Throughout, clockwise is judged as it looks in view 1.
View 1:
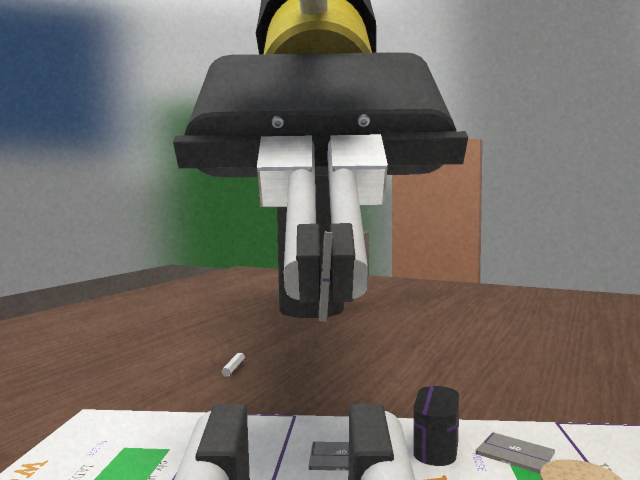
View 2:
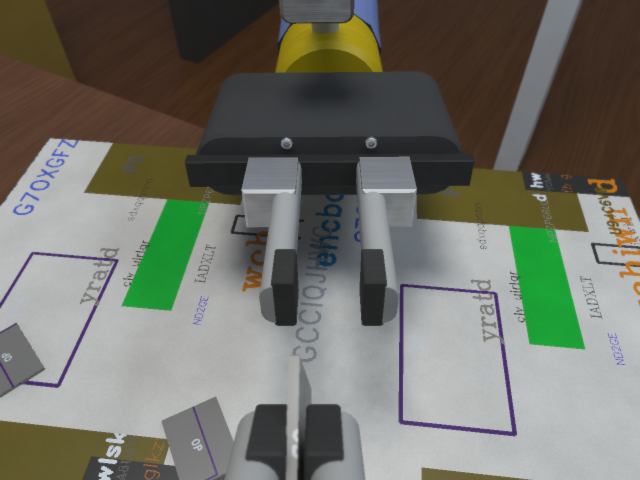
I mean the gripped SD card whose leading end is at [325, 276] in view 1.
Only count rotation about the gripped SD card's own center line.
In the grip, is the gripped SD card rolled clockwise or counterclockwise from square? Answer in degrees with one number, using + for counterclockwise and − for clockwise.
-5
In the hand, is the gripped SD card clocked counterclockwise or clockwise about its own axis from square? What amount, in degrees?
5° clockwise
